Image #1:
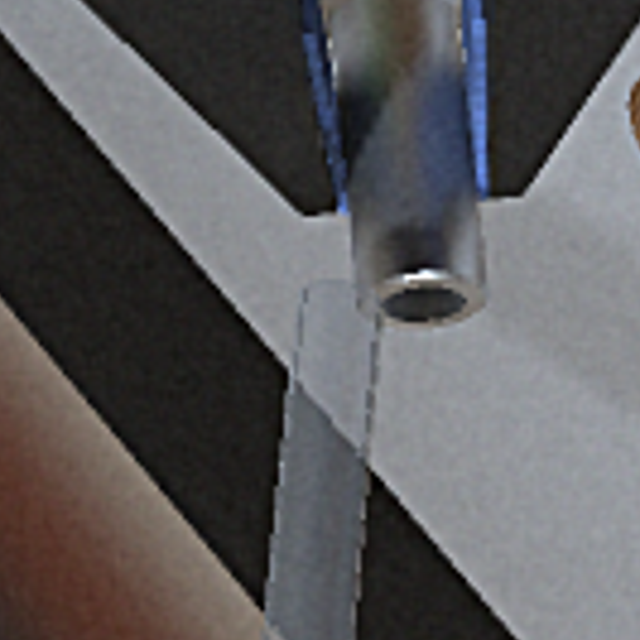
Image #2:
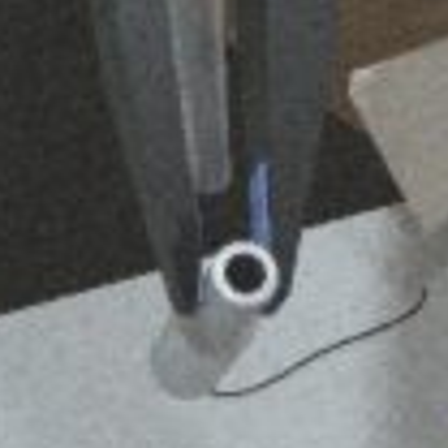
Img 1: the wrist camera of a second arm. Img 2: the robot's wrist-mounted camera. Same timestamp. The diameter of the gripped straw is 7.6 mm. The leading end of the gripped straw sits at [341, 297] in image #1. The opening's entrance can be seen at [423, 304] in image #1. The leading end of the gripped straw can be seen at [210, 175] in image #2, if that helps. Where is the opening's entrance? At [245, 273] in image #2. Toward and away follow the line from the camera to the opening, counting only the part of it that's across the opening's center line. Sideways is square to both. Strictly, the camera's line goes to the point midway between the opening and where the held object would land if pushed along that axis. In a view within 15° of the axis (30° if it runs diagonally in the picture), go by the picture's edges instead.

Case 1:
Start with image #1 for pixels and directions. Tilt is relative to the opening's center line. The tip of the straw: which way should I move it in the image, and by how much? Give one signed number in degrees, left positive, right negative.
10°

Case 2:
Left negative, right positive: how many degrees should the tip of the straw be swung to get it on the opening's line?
-10°

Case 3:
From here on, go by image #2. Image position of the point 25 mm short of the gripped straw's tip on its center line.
[206, 128]

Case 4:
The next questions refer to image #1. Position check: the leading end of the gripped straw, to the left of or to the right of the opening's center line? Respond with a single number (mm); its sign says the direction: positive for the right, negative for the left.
-7.6

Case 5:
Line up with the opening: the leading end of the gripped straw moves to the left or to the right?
right

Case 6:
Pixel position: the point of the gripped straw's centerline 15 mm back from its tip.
[325, 459]

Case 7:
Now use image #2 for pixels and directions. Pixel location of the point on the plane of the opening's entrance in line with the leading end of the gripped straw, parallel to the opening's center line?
[205, 185]

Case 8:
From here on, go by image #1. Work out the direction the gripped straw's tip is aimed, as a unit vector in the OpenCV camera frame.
[0.07, -0.98, 0.18]

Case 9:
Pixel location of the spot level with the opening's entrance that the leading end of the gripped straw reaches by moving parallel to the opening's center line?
[335, 231]

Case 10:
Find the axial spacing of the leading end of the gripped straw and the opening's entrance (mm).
6.3

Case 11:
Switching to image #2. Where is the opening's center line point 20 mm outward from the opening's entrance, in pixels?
[264, 244]

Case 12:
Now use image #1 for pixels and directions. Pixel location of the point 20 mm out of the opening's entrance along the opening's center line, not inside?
[443, 495]

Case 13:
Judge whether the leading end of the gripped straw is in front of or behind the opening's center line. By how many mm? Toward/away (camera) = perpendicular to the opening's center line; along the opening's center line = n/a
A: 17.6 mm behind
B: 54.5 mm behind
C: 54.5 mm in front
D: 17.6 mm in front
D
